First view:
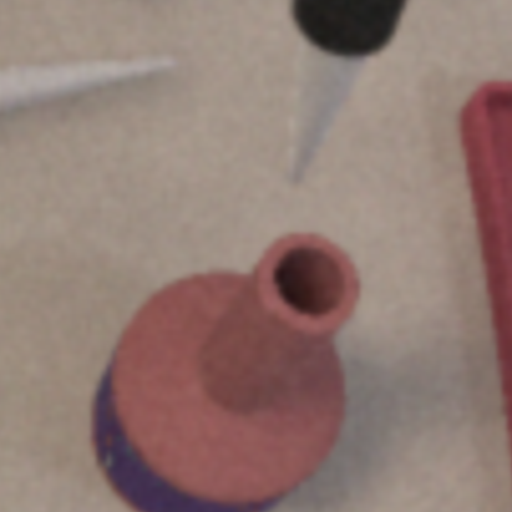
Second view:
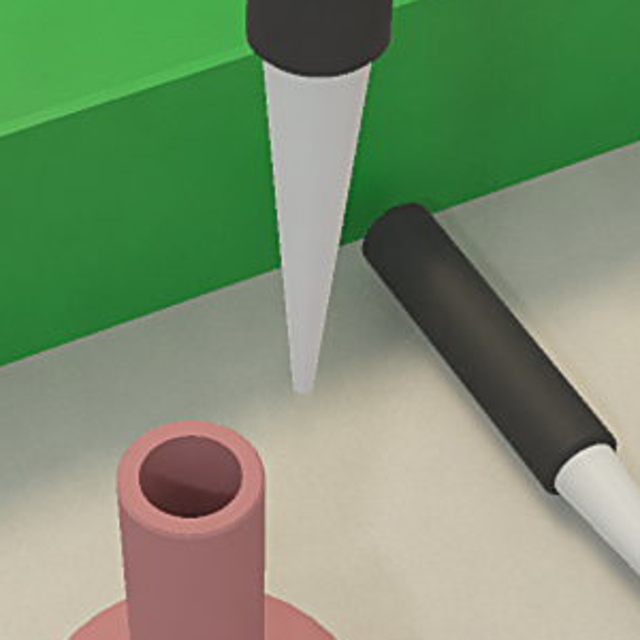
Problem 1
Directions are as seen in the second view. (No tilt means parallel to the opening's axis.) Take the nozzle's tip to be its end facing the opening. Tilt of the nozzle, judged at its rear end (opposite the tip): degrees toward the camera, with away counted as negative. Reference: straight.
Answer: -7°
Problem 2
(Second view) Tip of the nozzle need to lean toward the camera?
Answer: No
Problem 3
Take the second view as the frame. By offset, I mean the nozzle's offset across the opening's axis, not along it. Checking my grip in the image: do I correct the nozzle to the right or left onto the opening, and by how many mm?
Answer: Left, 12.0 mm
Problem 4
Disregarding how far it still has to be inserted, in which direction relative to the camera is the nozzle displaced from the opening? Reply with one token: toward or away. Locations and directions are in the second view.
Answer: away
